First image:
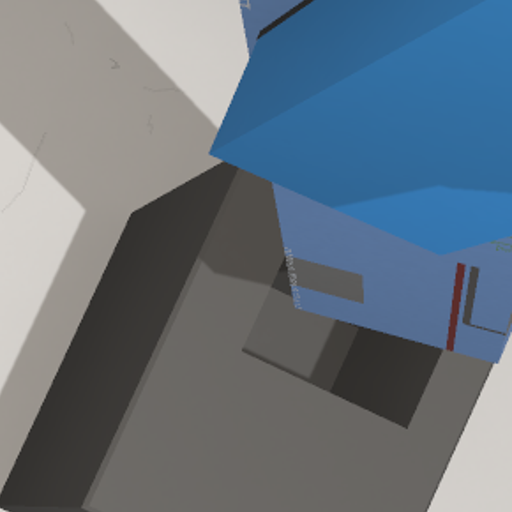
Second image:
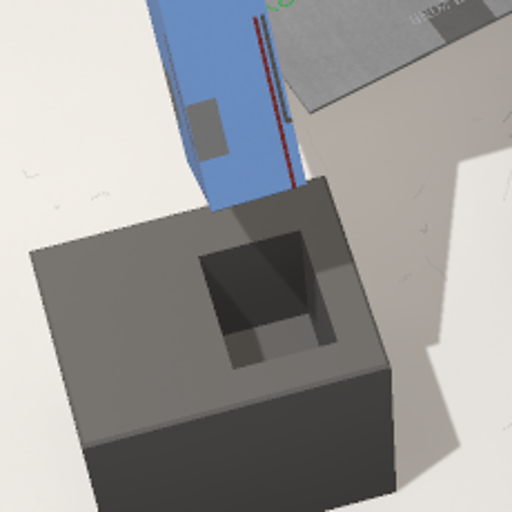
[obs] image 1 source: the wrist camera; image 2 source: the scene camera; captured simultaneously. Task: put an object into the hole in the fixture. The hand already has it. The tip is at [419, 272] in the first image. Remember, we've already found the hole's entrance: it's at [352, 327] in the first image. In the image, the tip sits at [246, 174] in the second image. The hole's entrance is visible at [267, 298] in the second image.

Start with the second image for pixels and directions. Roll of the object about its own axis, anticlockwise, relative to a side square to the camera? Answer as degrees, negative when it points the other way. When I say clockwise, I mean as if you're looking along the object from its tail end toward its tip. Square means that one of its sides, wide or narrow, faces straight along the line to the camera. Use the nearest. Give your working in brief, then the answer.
Across its tip, its midline runs from [199, 187] to [292, 160]
Square to the camera, that would run from [198, 185] to [293, 162]
So it's rolled about 6° anticlockwise
=> 6
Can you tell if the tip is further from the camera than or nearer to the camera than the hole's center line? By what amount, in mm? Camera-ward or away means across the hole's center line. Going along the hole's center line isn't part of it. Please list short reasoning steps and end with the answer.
The second image: tip at [246, 174], hole at [267, 298]
The first image: tip at [419, 272], hole at [352, 327]
Let g be the gap along the axis, d the offset away from the second image's camera, and s the offset to the right in the second image
s ≈ -0.8 mm
In the second image it looks 17.1 mm out along the axis: 0.55 g + 0.84 d = 17.1
In the first image it looks 6.6 mm out along the axis: 0.47 g - 0.59 d + 0.66 s = 6.6
Solving: g = 22.4 mm, d = 5.7 mm
=> 5.7 mm further
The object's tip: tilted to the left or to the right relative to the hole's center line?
right
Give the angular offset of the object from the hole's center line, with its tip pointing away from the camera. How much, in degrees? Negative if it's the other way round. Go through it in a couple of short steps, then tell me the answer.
If it were straight, the object would be seen about 36° from end-on
It's seen about 65° from end-on
Its tail end leans 65 - 36 = 29° further from the camera, so its tip points nearer to the camera
=> -29
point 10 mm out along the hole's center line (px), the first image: [402, 316]
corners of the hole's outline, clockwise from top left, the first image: [298, 227], [463, 304], [407, 428], [241, 351]
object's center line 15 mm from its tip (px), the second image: [221, 73]
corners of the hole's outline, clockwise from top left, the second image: [198, 256], [300, 229], [337, 342], [233, 369]
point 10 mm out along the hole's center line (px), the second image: [262, 259]
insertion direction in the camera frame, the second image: [0.05, 0.46, 0.89]
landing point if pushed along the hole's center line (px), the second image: [257, 266]
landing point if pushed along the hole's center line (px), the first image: [305, 304]
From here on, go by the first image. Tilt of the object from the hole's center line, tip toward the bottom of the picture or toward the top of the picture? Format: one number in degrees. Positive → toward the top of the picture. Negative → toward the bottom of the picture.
-17
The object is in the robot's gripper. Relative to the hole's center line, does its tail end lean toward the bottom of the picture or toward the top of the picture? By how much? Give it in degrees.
17° up
